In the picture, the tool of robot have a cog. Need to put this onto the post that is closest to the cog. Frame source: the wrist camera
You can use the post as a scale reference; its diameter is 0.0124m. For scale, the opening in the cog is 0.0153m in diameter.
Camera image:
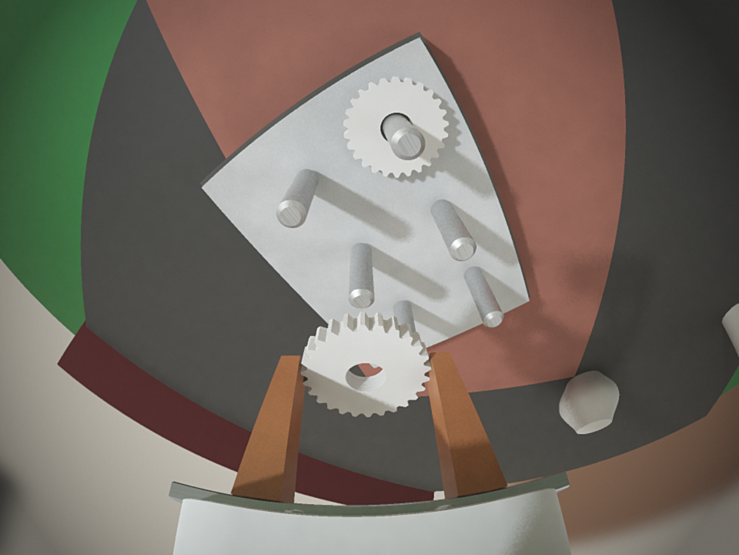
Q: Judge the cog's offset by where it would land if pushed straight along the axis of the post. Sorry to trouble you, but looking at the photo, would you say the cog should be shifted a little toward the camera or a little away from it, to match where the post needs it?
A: toward
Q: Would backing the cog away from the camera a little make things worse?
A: Yes
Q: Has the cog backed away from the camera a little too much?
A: Yes
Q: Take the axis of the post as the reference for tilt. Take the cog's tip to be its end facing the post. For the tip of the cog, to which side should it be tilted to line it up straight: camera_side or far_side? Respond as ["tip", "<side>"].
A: ["tip", "camera_side"]
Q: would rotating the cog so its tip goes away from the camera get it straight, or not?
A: no
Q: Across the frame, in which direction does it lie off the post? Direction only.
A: right
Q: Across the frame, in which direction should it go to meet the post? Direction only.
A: left
